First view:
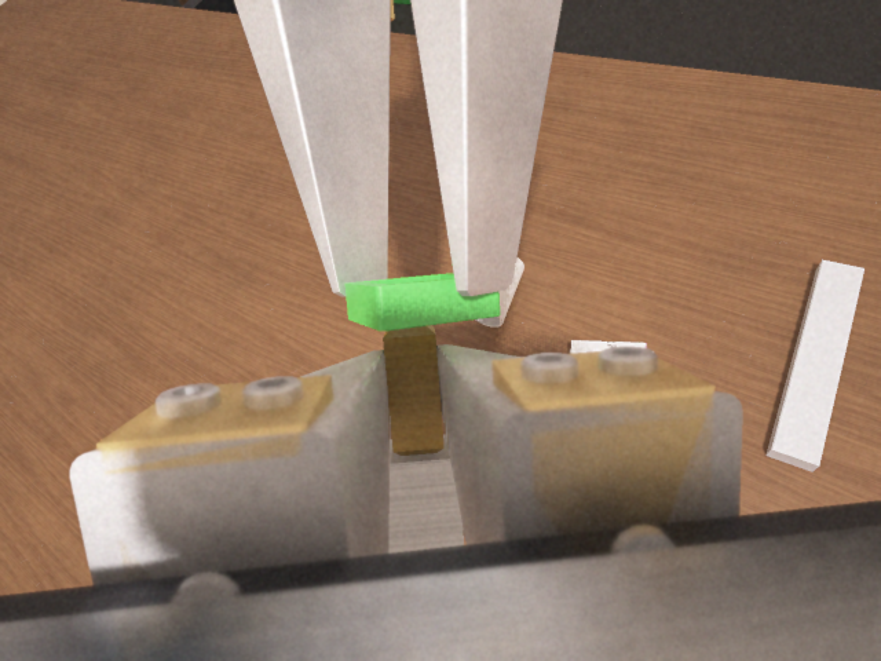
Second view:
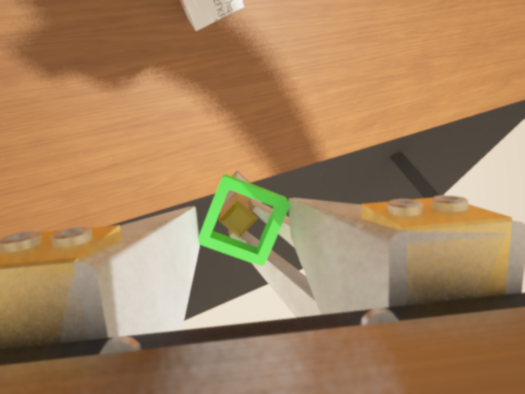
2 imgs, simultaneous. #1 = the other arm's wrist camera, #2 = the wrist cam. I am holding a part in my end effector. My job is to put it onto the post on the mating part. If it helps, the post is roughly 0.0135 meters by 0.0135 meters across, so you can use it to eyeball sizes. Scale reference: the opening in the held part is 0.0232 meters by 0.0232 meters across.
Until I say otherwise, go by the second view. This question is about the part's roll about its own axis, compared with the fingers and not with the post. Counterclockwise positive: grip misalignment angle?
-26°
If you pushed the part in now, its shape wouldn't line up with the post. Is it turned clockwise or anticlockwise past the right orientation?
It's turned anticlockwise past it.
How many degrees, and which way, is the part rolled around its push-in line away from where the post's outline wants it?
21° counterclockwise.
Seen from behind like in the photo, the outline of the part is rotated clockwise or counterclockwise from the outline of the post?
counterclockwise
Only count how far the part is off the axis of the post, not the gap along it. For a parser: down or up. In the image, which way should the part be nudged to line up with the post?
down
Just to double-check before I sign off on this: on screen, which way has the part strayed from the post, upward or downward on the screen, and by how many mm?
Upward, 2.2 mm
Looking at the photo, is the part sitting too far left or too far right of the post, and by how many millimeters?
Too far right, 2.3 mm
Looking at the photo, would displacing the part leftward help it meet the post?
Yes
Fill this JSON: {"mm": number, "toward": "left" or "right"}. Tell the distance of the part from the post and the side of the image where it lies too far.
{"mm": 2.3, "toward": "right"}
